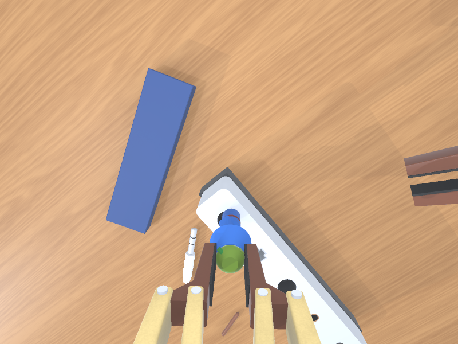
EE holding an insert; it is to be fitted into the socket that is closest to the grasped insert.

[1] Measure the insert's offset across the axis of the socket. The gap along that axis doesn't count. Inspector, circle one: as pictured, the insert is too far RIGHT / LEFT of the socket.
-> Right

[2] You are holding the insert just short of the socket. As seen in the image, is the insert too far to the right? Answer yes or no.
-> Yes

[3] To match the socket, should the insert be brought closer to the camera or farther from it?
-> Farther

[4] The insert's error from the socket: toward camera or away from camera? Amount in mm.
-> Toward camera, 5 mm.
